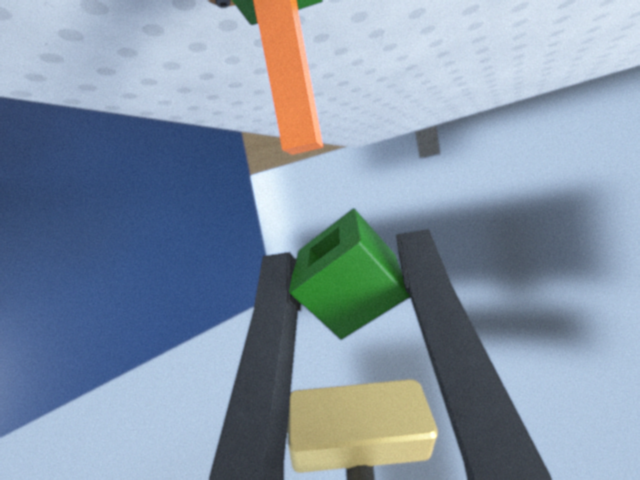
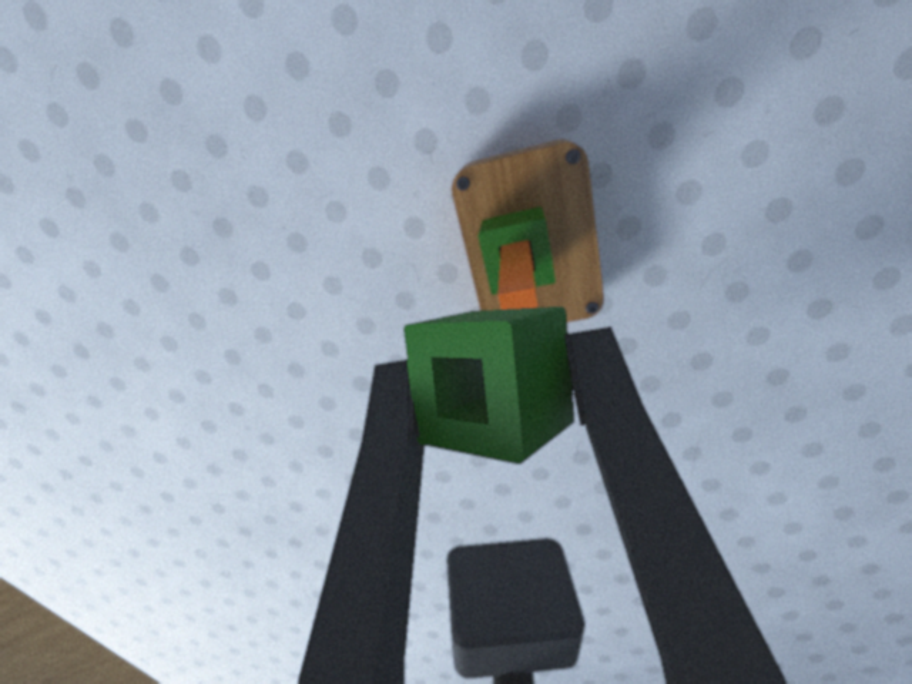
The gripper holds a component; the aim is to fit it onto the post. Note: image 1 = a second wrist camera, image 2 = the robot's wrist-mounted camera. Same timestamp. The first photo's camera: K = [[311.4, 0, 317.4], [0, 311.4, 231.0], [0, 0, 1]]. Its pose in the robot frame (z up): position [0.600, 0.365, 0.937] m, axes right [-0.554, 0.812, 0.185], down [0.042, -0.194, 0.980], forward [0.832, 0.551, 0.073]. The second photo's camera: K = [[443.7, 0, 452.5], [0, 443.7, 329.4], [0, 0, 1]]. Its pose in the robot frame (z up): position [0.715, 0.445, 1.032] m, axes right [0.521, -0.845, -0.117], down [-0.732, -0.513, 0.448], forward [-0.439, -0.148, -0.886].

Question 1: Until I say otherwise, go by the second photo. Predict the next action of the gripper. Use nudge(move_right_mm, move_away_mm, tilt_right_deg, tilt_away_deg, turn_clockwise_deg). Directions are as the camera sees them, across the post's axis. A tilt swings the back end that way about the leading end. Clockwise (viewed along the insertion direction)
nudge(0.5, -0.8, 30, 17, 0)

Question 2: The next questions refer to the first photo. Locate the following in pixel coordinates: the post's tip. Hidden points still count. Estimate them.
[303, 148]

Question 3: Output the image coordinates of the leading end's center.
[323, 246]

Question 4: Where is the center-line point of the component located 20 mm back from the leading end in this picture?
[365, 290]

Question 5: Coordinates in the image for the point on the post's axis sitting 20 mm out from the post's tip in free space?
[316, 217]

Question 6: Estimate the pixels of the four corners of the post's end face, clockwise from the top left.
[282, 149], [316, 141], [323, 147], [292, 154]

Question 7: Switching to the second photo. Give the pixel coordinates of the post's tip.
[519, 307]

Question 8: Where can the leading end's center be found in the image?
[518, 364]

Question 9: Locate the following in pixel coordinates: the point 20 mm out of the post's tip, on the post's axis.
[520, 342]

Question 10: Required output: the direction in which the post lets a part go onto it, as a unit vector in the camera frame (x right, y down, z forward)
[0.12, -0.45, 0.89]

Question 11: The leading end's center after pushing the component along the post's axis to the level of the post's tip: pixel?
[517, 310]

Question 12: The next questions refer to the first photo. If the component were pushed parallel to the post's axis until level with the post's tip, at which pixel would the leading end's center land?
[305, 147]

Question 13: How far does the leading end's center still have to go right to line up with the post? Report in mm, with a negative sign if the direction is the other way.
-0.5

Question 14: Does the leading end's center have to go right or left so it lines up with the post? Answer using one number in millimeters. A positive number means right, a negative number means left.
-0.5
